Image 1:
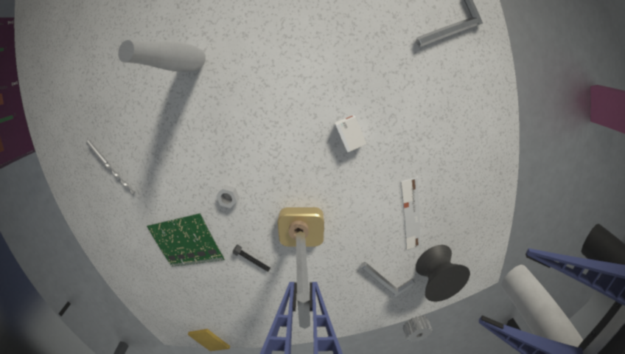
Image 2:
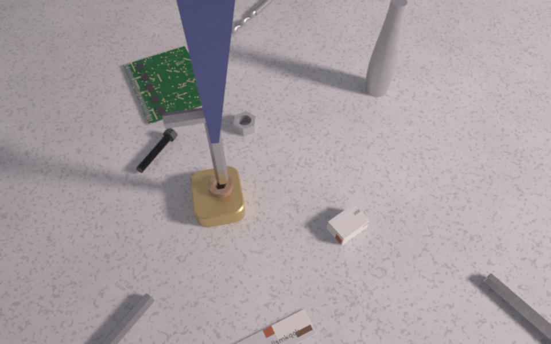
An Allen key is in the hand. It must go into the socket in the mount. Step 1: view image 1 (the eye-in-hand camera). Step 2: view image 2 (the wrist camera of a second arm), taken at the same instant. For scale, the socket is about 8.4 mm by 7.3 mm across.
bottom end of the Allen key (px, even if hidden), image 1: (300, 235)
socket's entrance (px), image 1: (298, 232)
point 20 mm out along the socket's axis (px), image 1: (297, 247)
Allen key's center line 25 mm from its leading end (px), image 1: (301, 255)
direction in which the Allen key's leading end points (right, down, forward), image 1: [-0.07, -0.37, 0.93]
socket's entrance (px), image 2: (220, 183)
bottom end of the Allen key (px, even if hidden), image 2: (222, 179)
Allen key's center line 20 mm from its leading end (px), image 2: (219, 163)
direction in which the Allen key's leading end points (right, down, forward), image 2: [-0.02, 0.52, 0.85]
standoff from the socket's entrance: 7.0 mm
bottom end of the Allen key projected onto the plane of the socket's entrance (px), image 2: (223, 185)
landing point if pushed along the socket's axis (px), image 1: (300, 230)
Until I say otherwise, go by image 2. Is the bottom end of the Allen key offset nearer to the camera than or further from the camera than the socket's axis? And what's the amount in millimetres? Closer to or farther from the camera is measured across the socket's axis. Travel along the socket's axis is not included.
nearer, 1.9 mm
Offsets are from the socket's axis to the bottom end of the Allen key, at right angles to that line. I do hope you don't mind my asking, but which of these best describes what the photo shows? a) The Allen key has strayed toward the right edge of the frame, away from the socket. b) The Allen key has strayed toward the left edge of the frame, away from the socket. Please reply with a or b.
a
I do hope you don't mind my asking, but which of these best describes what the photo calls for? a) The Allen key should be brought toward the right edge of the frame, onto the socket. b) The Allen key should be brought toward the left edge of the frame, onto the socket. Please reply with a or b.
b
